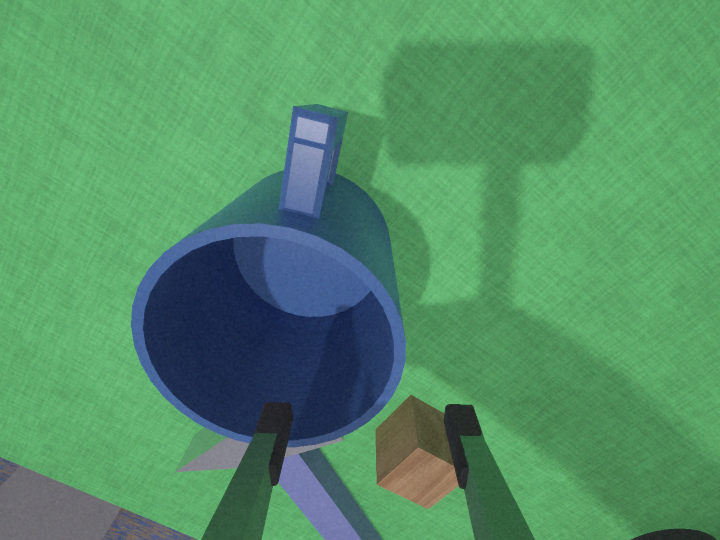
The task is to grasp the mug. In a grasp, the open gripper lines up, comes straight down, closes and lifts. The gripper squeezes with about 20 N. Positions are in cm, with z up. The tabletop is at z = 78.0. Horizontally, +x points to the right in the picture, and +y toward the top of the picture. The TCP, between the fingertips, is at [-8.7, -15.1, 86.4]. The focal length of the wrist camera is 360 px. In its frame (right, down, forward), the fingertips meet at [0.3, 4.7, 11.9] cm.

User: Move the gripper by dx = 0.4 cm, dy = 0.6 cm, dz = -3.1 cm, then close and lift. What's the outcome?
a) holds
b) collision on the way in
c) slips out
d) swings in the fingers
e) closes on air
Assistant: a

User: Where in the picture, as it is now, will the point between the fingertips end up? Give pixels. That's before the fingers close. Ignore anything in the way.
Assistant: [377, 341]

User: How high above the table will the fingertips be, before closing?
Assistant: 5.3 cm

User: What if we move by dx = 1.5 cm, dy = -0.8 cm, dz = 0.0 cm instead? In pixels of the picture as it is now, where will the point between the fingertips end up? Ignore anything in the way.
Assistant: [412, 430]

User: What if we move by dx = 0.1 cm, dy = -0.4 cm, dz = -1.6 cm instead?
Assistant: [371, 387]

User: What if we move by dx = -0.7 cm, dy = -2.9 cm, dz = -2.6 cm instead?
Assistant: [350, 415]

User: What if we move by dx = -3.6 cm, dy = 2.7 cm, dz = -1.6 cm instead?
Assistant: [264, 314]
